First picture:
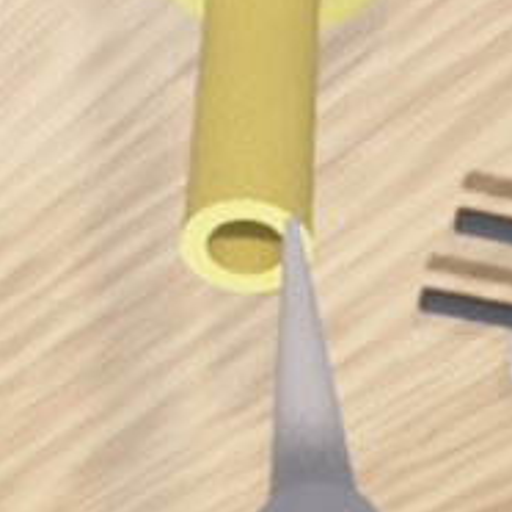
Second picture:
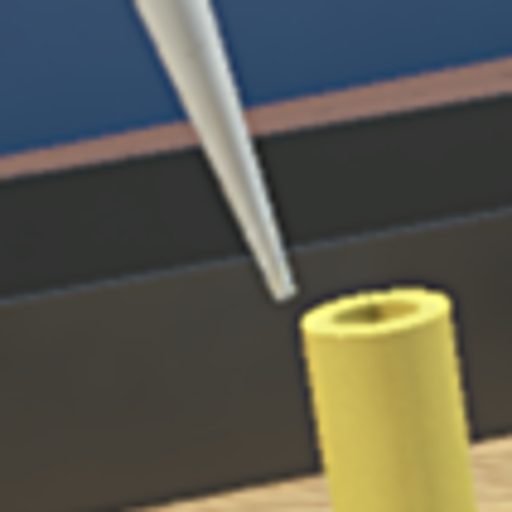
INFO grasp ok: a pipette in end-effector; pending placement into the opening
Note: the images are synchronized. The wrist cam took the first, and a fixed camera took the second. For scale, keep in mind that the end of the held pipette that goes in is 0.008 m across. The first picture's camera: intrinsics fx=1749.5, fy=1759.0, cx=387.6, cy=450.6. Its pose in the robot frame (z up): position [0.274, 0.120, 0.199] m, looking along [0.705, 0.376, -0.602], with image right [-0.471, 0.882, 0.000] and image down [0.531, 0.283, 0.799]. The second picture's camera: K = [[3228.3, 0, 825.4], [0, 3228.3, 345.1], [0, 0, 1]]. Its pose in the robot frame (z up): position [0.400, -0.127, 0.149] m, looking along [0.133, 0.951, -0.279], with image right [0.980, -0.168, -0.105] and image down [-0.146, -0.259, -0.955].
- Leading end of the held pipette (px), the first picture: (291, 222)
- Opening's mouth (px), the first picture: (246, 247)
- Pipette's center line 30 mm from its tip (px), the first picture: (307, 419)
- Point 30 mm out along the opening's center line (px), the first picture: (231, 479)
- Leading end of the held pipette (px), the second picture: (285, 295)
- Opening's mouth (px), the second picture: (375, 313)
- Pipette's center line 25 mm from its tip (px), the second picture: (190, 47)
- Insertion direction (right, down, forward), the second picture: [0.10, 0.95, 0.28]
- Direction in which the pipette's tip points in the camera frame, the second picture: [0.30, 0.90, 0.31]
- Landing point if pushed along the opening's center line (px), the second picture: (289, 321)
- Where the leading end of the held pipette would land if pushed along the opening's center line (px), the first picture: (292, 203)
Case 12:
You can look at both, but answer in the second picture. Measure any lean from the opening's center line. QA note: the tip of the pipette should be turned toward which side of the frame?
Left
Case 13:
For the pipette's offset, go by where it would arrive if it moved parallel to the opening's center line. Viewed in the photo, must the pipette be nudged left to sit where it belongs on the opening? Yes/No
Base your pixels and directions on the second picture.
No
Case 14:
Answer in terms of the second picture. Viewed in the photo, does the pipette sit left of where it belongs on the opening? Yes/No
Yes
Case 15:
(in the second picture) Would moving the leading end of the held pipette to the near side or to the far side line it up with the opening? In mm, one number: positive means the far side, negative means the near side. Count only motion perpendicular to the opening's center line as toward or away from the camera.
-1.6
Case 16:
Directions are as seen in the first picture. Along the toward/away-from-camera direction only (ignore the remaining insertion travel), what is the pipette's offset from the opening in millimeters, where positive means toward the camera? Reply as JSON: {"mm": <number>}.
{"mm": 6.9}
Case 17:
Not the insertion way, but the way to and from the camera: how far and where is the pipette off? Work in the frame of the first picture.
6.9 mm too close to the camera
